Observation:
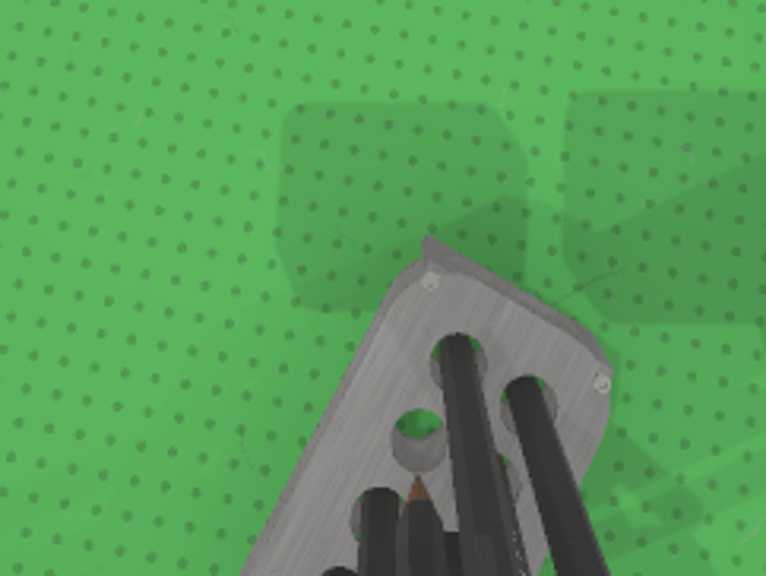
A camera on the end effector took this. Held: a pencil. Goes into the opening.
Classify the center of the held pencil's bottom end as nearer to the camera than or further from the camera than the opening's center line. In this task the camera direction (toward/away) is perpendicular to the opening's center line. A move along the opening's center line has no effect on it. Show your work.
Leading end at (417,476), opening at (419,440)
Gap along the axis ≈ 24.6 mm
Pushed straight in, it lands at (415,426)
Its miss has a component of 14.2 px nearer to the camera
Scale that way ≈ 4.71 px/mm
Offset = 14.2 / 4.71 = 3.0 mm
=> nearer
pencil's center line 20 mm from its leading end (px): (420,525)
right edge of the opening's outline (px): (448,439)
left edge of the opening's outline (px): (390,442)
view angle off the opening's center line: 21 degrees
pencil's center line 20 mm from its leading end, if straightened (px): (419,525)
